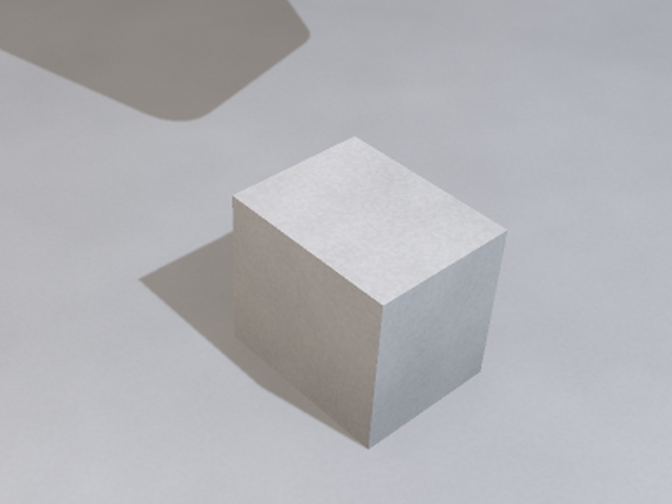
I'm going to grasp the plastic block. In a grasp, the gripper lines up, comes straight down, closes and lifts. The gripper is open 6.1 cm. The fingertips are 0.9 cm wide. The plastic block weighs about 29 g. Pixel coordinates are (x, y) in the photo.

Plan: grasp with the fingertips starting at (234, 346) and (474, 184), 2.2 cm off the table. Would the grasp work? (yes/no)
yes
